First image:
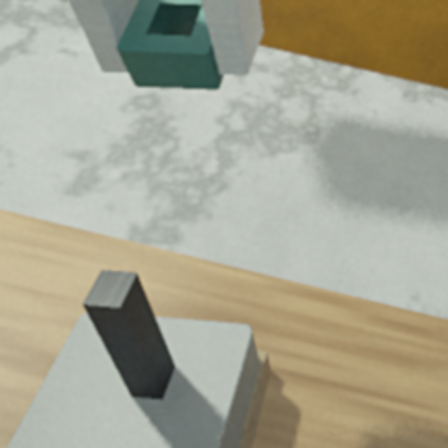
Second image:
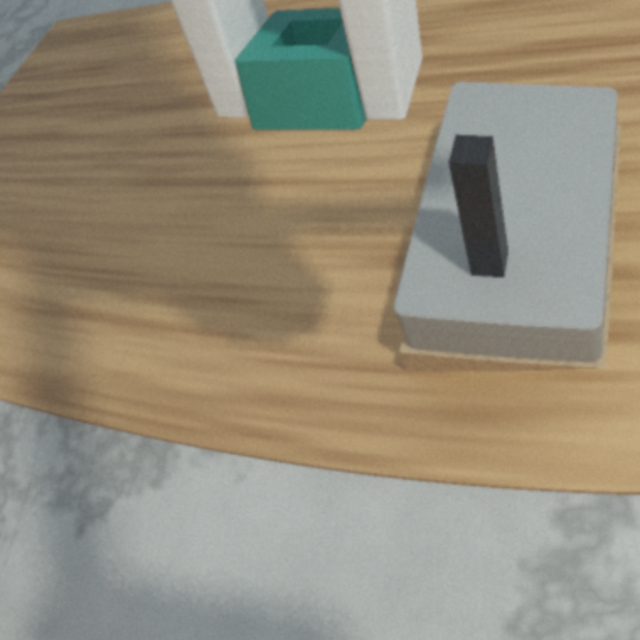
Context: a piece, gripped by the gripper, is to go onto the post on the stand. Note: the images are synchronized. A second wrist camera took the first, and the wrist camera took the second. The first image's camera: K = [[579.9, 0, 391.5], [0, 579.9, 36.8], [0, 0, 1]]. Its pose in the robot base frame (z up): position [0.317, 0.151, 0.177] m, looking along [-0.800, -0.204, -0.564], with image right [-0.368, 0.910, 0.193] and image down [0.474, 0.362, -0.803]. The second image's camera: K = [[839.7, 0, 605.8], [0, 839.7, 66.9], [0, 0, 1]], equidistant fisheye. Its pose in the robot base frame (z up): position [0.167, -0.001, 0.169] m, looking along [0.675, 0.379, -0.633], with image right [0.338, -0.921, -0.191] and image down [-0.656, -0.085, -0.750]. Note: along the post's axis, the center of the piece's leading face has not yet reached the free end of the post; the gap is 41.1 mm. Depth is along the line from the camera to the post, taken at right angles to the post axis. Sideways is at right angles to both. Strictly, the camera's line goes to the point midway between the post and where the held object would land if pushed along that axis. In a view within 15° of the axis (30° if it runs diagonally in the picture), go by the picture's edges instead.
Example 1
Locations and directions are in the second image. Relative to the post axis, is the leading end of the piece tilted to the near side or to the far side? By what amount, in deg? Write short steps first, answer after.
Leading end at (322, 100)
10 mm back along its center line: (310, 43)
If it were straight, that would be at (308, 51)
The difference has a component of 9.1 px to the far side
At about 4.04 px/mm, that's 9.1 / 4.04 = 2.3 mm
Its back end leans asin(2.3 / 10) = 13° that way, so its leading end points to the near side
=> near side, 13°
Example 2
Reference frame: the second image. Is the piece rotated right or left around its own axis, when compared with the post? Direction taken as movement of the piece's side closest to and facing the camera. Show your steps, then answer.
Across its leading end, its midline runs from (270, 101) to (377, 99)
Matched to the post, that would run from (271, 100) to (376, 101)
So it's rolled about 3° right
=> right
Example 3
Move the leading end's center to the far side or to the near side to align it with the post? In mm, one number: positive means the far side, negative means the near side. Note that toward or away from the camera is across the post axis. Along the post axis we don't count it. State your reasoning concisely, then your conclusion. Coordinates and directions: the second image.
The second image: leading end at (322, 100), post at (471, 149)
The first image: leading end at (188, 56), post at (110, 287)
Let g be the gap along the axis, d the offset away from the second image's camera, and s the offset to the right in the second image
s ≈ -24.4 mm
In the second image it looks 10.8 mm out along the axis: 0.7 g + 0.71 d + 0.07 s = 10.8
In the first image it looks 35.0 mm out along the axis: 0.64 g - 0.71 d + 0.3 s = 35.0
Solving: g = 40.9 mm, d = -22.7 mm
=> 22.7
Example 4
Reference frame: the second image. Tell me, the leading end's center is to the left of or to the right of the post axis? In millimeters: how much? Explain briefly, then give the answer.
Leading end at (322, 100), post at (471, 149)
Gap along the axis ≈ 41.1 mm
Pushed straight on, it lands at (372, 258)
Its miss has a component of 121.0 px left
Scale that way ≈ 4.96 px/mm
Offset = 121.0 / 4.96 = 24.4 mm
=> left, 24.4 mm
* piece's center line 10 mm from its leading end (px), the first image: (177, 25)
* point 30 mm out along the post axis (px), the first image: (66, 194)
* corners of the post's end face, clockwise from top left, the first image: (101, 269), (137, 272), (119, 307), (81, 304)
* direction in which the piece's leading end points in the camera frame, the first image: [-0.02, 0.68, 0.73]
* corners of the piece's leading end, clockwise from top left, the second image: (288, 74), (390, 72), (362, 131), (250, 131)
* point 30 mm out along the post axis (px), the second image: (454, 37)
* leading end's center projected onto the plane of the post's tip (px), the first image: (219, 185)
